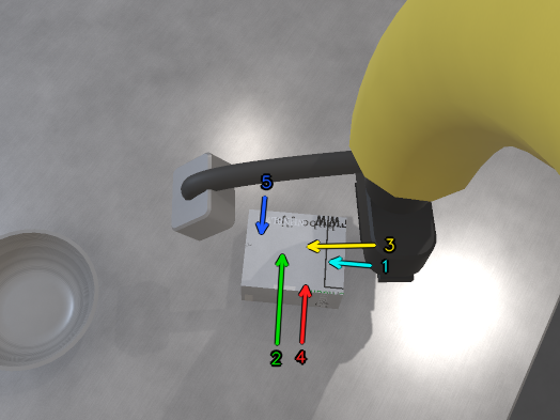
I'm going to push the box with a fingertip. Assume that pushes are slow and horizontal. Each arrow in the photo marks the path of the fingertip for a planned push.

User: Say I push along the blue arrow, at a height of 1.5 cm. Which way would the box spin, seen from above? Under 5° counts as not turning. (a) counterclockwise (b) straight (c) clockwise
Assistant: a
